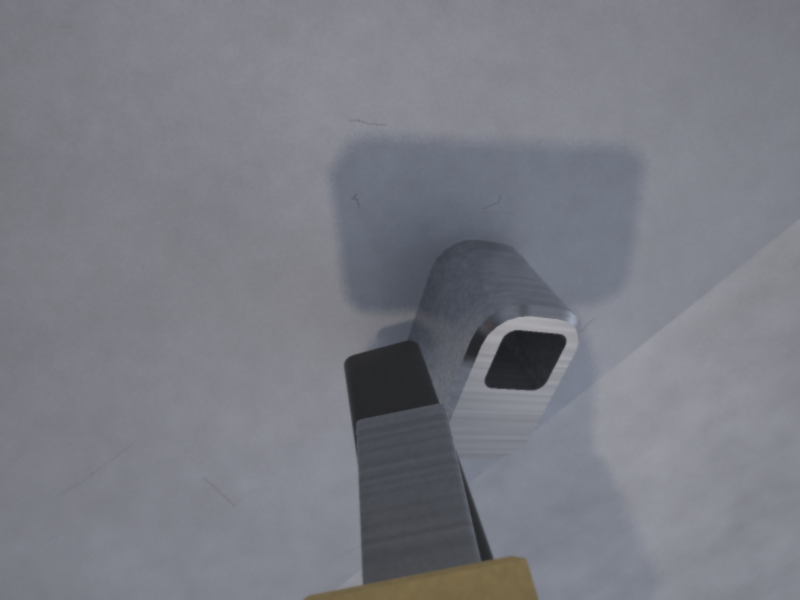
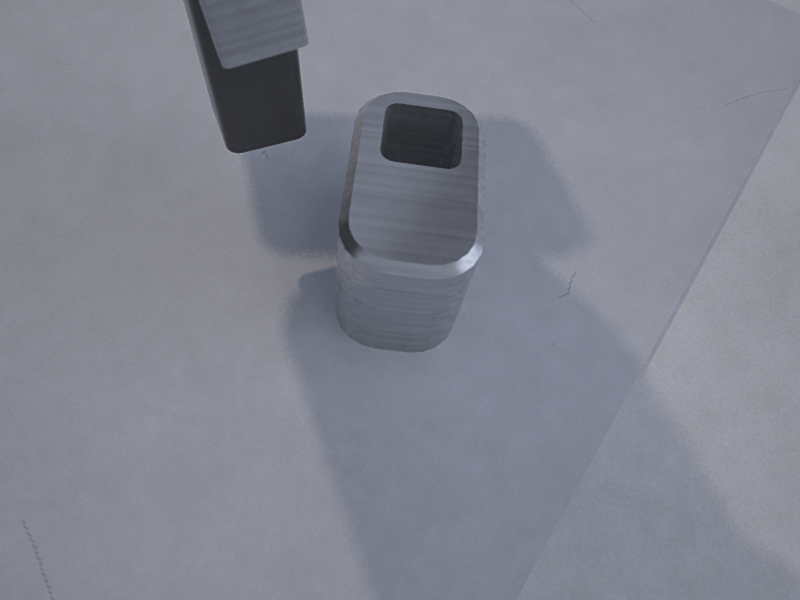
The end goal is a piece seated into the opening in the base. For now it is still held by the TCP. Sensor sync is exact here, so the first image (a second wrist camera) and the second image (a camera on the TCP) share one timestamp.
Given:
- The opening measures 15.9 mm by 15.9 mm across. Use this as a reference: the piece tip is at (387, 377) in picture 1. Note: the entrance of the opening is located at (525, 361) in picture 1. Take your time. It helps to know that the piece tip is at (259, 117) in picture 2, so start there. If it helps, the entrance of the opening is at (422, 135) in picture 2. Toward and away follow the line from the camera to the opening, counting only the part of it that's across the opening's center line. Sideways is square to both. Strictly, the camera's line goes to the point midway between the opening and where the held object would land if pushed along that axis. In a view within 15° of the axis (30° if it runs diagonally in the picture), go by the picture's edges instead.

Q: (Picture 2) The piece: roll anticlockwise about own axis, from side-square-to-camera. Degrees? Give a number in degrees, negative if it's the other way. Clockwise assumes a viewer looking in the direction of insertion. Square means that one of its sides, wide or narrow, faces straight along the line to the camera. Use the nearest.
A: 7.9

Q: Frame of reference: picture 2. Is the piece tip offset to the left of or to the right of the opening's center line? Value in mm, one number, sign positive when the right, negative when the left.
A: -31.3

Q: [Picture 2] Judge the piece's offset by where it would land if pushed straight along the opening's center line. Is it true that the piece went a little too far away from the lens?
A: No

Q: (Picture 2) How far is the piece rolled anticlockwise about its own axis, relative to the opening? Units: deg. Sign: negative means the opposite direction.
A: 26.4

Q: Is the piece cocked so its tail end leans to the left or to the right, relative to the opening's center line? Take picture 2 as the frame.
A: left
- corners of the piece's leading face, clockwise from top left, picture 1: (340, 358), (418, 337), (430, 394), (359, 414)
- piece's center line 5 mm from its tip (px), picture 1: (391, 394)
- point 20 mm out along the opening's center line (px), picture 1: (571, 429)
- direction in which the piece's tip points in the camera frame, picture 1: [-0.18, -0.53, 0.83]
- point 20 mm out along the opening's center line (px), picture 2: (438, 49)
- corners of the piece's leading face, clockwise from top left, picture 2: (209, 100), (286, 82), (310, 136), (229, 156)
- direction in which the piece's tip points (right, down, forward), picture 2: [-0.05, 0.51, 0.86]
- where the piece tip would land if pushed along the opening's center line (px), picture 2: (260, 128)
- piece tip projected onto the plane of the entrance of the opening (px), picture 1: (384, 368)

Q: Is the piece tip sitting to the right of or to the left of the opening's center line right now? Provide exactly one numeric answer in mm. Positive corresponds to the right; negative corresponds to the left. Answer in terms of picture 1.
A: -26.7

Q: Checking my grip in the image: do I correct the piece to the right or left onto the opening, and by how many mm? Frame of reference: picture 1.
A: Right, 26.7 mm
